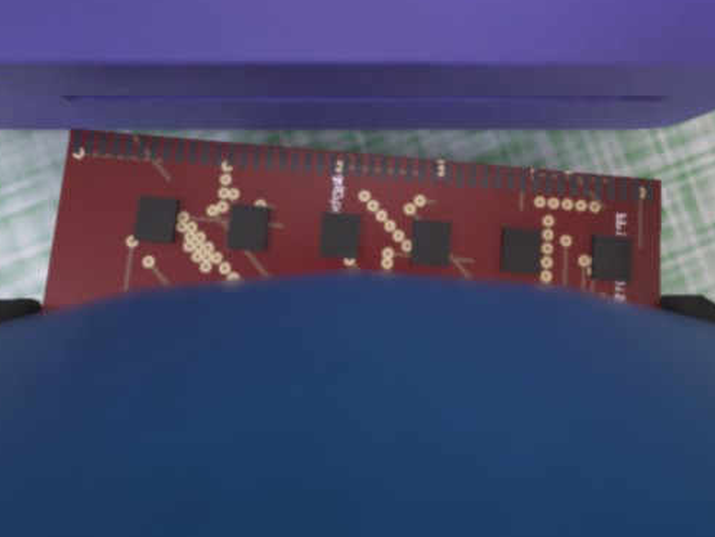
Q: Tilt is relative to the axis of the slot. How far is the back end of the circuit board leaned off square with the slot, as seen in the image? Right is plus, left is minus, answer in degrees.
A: -5°

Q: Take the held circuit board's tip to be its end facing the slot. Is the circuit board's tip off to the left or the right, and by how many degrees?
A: The right, 5°

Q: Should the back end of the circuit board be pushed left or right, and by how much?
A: Right, 5°

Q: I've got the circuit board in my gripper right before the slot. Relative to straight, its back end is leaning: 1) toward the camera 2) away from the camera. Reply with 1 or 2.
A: 1
